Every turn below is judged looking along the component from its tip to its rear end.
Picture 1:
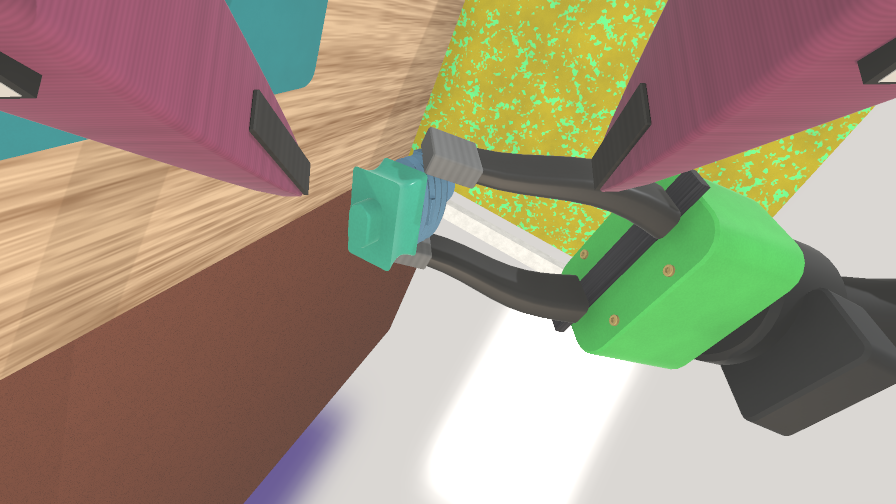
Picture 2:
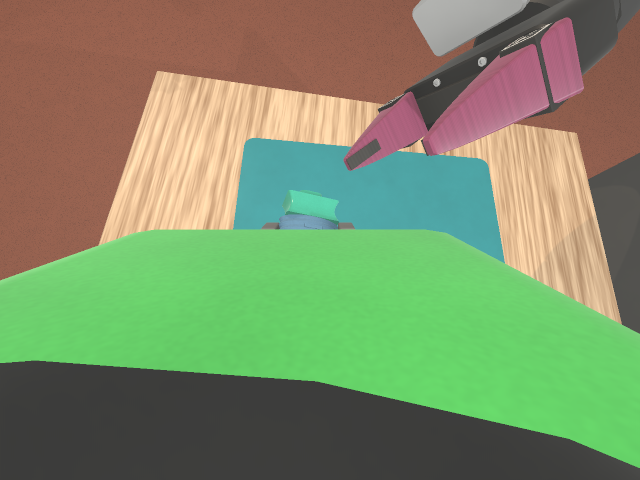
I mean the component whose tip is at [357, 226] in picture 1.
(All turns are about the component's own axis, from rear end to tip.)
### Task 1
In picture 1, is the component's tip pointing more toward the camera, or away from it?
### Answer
toward
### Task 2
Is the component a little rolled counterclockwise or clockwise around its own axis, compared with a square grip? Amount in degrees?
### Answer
counterclockwise, 19°
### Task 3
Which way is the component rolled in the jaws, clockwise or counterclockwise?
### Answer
counterclockwise
